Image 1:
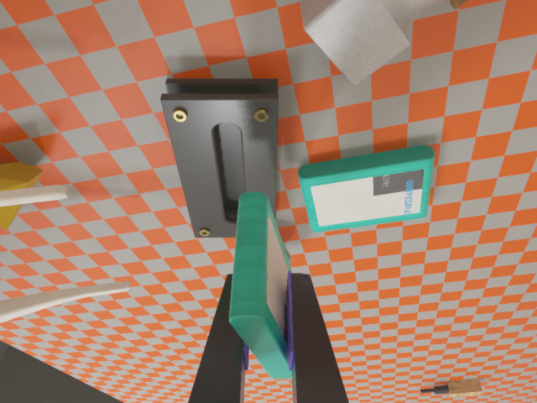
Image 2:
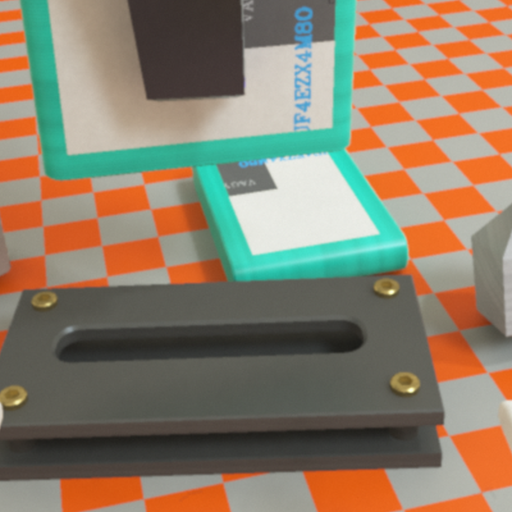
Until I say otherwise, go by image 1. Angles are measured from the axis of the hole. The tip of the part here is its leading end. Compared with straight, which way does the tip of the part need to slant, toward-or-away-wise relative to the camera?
Away from the camera
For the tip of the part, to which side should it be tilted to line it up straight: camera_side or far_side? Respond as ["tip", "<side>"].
["tip", "far_side"]
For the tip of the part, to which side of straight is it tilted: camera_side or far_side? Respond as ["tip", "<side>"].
["tip", "camera_side"]
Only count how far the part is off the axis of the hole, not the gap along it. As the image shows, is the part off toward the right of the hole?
Yes
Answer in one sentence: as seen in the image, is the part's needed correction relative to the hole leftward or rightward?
Its needed correction is leftward.
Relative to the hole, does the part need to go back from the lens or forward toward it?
Back from the lens, 1.0 mm.
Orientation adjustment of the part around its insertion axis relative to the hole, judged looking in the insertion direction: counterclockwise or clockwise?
clockwise
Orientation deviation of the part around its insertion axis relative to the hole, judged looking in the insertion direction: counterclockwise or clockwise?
counterclockwise
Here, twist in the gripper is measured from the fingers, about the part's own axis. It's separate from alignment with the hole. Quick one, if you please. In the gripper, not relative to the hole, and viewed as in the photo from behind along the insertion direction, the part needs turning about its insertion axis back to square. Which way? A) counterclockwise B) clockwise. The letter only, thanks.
B
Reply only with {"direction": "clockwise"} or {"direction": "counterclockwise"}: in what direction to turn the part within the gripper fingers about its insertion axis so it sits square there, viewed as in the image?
{"direction": "clockwise"}
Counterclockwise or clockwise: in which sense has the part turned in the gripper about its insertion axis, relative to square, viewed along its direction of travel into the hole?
Counterclockwise
